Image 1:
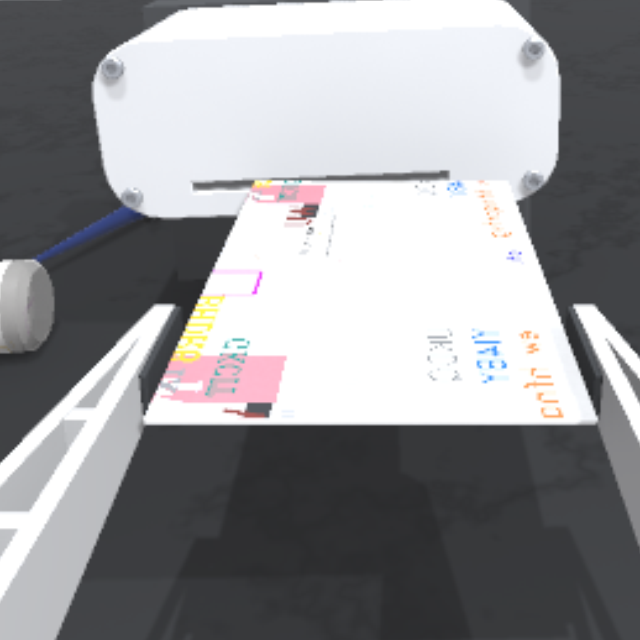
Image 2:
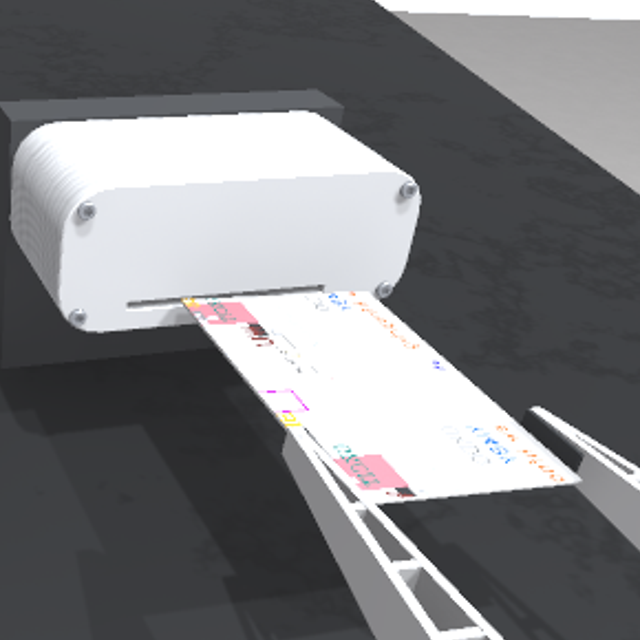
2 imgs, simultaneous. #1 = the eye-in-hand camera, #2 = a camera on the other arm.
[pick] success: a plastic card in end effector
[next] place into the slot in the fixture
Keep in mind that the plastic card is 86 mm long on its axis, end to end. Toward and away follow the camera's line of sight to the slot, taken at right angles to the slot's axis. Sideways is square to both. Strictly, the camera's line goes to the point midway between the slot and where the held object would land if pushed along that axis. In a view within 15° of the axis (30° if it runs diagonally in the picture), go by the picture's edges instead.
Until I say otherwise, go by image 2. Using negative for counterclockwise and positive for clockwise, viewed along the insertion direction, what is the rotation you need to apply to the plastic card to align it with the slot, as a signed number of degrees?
-3°

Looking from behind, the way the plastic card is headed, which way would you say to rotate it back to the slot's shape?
Counterclockwise.

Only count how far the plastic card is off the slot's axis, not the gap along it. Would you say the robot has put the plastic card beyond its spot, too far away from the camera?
Yes

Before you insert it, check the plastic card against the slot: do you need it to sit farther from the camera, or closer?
Closer

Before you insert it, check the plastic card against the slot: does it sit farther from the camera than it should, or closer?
Farther

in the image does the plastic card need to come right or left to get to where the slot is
left
